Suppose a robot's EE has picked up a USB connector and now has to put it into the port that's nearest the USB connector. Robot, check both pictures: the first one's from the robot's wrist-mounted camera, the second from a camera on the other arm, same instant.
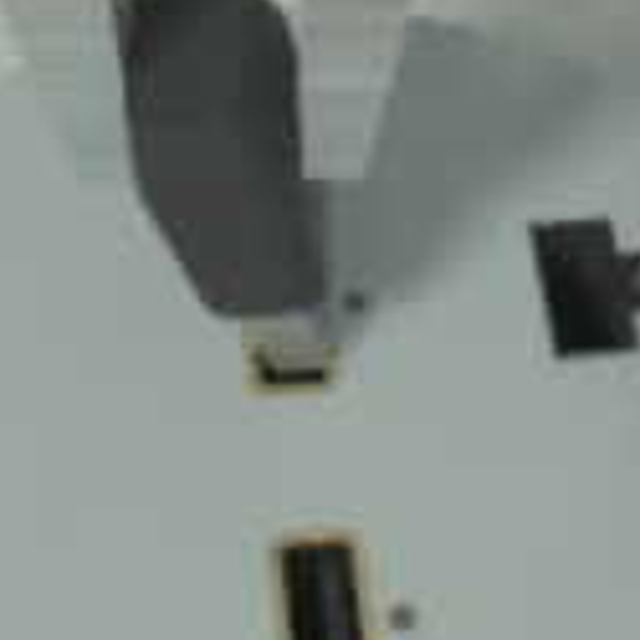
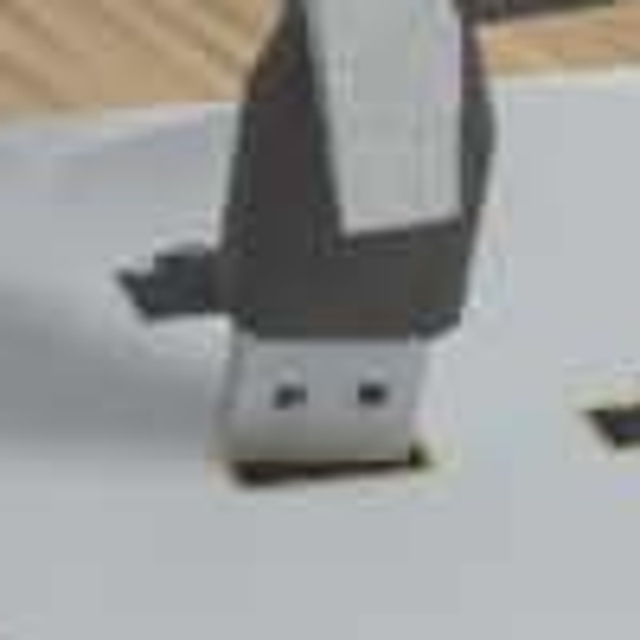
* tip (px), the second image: (313,439)
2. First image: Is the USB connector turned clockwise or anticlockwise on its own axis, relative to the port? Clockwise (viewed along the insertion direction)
clockwise
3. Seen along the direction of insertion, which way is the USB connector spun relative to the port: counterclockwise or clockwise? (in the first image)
It's spun clockwise.
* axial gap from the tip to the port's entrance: 0.8 mm
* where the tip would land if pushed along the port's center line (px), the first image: (300,303)
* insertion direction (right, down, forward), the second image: [-0.06, 0.95, 0.30]
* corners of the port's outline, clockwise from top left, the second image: (218,448), (405,429), (433,468), (243,488)
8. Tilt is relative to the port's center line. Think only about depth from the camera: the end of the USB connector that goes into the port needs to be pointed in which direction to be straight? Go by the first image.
Toward the camera
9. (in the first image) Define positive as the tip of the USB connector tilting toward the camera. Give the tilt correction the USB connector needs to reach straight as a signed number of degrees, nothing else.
2
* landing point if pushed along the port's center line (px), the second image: (312,449)
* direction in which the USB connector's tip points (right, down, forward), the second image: [-0.12, 0.85, 0.51]
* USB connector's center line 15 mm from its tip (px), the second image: (344,259)
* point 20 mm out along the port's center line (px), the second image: (345,172)
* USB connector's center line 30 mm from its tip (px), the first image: (199,73)
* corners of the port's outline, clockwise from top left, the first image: (243,240), (309,235), (329,382), (260,388)
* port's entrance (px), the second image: (325,458)
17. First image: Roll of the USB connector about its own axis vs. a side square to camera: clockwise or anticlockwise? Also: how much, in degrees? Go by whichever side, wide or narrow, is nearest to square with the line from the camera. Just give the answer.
clockwise, 22°
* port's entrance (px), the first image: (285,310)
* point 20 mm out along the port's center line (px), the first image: (297,168)
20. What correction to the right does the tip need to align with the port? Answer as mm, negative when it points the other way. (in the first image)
-1.1
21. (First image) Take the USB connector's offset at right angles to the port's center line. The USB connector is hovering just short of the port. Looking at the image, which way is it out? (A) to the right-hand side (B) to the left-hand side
A
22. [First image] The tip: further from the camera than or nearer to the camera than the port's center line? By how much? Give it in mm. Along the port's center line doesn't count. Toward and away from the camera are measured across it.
further, 0.7 mm
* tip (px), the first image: (301,298)
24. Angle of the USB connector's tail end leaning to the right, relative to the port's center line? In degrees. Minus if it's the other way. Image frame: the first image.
-14
